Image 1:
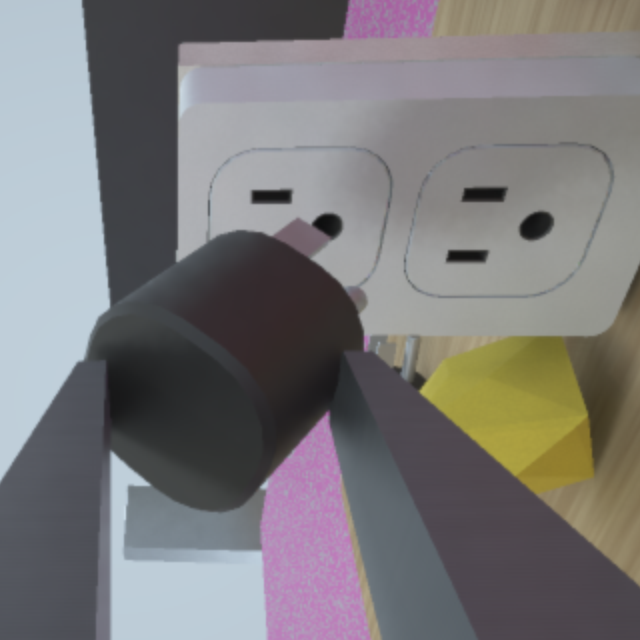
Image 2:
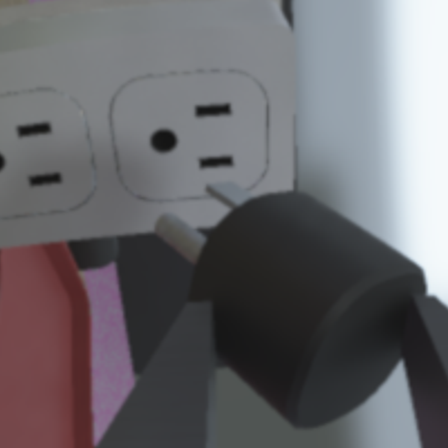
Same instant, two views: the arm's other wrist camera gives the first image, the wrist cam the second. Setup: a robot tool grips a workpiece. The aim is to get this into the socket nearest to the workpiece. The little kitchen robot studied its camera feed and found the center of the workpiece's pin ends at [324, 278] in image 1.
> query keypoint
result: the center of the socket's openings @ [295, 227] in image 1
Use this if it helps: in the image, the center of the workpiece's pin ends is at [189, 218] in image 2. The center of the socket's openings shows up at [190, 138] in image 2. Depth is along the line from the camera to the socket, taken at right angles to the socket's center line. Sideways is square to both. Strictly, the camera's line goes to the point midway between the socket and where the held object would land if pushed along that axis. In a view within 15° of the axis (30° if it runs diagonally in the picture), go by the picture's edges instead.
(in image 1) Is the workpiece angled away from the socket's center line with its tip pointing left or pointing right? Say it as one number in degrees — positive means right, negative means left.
31
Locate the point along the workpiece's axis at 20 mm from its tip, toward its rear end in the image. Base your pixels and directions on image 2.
[259, 271]
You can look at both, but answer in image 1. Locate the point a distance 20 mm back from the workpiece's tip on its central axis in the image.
[261, 332]
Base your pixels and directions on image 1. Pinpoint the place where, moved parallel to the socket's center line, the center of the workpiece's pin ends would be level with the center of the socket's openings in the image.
[306, 209]
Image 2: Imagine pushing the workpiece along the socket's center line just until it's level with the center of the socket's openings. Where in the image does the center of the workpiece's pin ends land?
[185, 154]
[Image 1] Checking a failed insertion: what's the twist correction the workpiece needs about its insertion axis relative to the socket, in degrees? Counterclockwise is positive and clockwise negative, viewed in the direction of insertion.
18°
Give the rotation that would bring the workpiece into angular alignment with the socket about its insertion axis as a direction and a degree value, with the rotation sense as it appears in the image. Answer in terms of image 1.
anticlockwise 18 deg
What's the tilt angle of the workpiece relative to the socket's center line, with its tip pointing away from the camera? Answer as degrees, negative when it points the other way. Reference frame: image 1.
14
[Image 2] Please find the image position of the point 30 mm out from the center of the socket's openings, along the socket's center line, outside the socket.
[197, 215]
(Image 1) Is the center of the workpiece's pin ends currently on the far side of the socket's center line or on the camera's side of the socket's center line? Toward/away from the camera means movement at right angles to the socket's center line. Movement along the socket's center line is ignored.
Camera's side
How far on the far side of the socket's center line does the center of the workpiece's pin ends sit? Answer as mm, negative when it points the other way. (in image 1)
-3.1
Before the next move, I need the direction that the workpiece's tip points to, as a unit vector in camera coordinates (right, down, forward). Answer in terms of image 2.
[-0.62, -0.55, 0.56]
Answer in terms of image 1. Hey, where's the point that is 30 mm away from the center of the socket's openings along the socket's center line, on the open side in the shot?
[315, 312]
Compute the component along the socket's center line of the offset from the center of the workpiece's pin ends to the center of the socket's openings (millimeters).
25.4
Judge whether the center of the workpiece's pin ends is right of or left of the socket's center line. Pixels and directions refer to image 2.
Left
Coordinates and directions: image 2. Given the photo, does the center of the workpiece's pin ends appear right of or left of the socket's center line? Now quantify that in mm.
1.5 mm left
